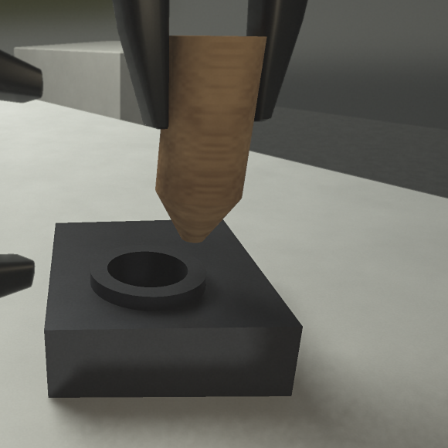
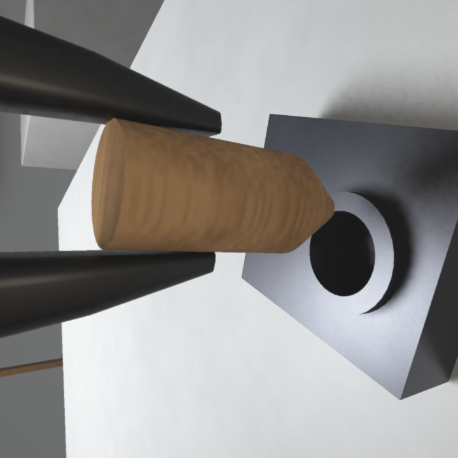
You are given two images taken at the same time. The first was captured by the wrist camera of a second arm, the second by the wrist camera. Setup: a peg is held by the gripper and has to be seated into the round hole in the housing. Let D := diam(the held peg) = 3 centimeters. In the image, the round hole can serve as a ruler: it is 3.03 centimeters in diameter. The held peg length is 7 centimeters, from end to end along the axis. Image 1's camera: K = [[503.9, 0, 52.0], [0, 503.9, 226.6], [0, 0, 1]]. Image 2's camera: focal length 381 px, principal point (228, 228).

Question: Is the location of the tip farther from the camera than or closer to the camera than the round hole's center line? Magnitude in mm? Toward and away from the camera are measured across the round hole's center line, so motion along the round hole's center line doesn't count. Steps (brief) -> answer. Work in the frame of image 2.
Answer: Image 2: tip at (325, 208), round hole at (339, 253)
Image 1: tip at (192, 238), round hole at (147, 268)
Let g be the gap along the axis, d the offset away from image 2's camera, and s the offset downward in image 2
s ≈ -15.3 mm
In image 2 it looks 3.2 mm out along the axis: 0.68 g + 0.73 d + 0.06 s = 3.2
In image 1 it looks 11.6 mm out along the axis: 0.89 g + 0.4 d - 0.2 s = 11.6
Solving: g = 12.1 mm, d = -5.7 mm
=> 5.7 mm closer
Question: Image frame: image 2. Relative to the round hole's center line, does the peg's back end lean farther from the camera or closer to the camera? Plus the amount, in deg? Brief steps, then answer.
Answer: If it were straight, the peg would be seen about 45° from end-on
It's seen about 45° from end-on
Its back end leans 45 - 45 = 0°
=> 0°
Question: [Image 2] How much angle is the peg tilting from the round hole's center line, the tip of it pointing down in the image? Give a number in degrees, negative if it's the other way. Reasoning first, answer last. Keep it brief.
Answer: Tip at (325, 208)
50 mm back along its center line: (185, 193)
If it were straight, that would be at (185, 204)
The difference has a component of 11.0 px up in the image
At about 3.87 px/mm, that's 11.0 / 3.87 = 2.8 mm
Its back end leans asin(2.8 / 50) = 3° that way, so its tip points down in the image
=> 3
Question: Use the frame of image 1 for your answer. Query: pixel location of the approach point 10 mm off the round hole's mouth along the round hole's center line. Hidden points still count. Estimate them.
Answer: (147, 244)
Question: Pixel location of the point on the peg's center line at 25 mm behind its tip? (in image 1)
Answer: (200, 173)
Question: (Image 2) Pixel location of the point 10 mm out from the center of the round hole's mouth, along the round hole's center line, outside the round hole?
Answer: (318, 254)
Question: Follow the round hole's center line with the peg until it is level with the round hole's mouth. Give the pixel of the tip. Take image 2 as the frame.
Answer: (350, 209)
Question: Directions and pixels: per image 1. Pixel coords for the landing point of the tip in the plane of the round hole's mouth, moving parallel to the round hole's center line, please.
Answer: (190, 267)
